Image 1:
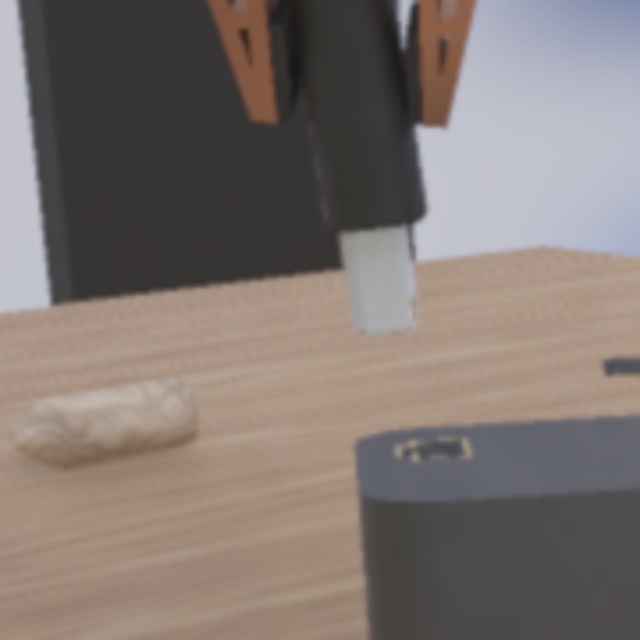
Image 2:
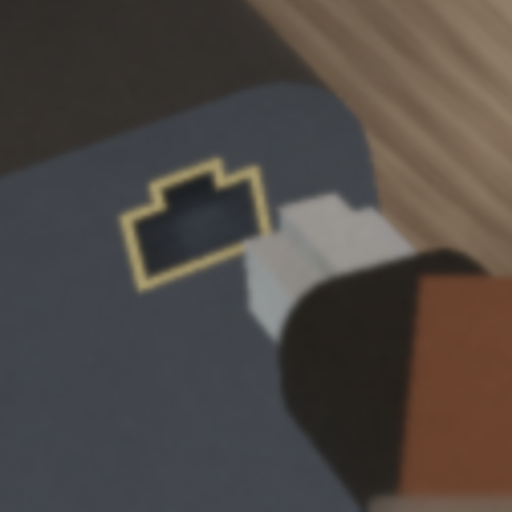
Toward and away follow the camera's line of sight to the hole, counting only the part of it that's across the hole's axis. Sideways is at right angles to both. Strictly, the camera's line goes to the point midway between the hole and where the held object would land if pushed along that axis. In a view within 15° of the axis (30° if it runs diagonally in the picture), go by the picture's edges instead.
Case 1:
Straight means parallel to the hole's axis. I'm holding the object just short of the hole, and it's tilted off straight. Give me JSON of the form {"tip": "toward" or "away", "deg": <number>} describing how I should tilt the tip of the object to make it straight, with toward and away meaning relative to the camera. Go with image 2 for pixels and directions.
{"tip": "toward", "deg": 5}

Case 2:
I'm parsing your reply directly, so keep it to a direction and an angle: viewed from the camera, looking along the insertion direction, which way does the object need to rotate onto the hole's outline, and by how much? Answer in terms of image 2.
counterclockwise 7°

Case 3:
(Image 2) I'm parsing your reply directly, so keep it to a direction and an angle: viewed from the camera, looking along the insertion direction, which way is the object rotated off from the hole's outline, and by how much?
clockwise 7°

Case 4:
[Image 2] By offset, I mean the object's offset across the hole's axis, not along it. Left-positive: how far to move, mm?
6.4 mm

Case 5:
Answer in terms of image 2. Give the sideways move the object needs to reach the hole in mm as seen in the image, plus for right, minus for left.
-6.4 mm

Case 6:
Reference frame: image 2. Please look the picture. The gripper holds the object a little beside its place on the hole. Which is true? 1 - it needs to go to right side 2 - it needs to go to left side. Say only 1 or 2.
2

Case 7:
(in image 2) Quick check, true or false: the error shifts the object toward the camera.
True

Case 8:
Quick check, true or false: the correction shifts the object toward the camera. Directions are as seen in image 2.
False

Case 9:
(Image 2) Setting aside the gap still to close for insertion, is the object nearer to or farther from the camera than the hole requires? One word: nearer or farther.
nearer
